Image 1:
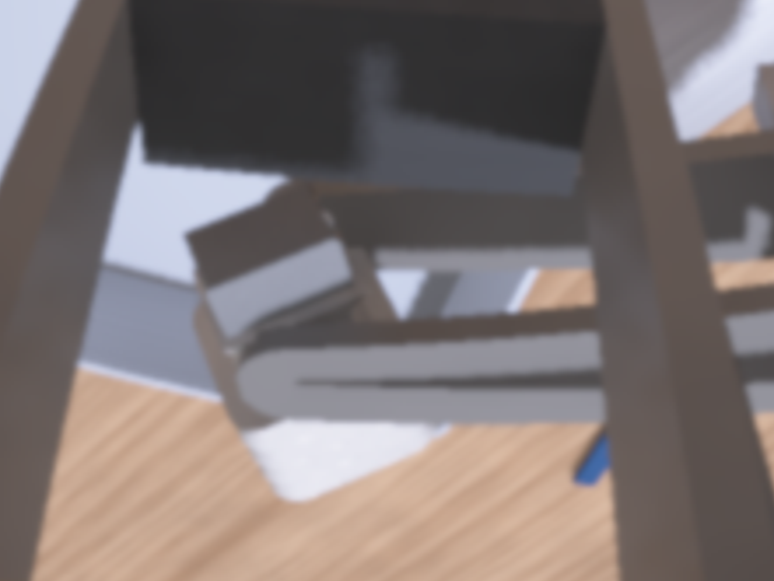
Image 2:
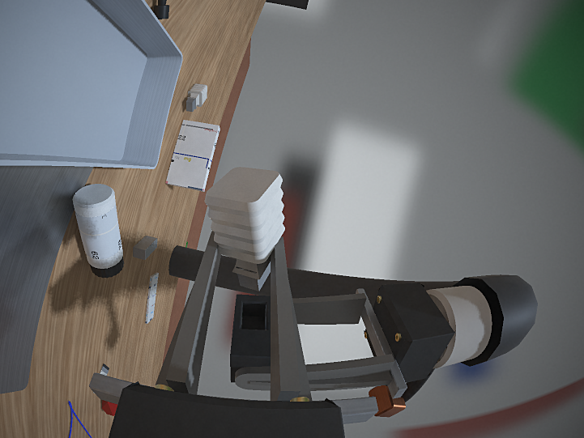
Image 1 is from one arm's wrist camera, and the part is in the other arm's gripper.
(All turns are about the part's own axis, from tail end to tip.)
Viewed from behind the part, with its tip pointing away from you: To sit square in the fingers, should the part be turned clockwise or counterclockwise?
Counterclockwise
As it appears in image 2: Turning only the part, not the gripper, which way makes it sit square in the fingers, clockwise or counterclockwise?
Counterclockwise
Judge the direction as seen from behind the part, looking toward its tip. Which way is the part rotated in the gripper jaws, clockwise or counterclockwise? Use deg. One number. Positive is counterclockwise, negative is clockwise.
-23
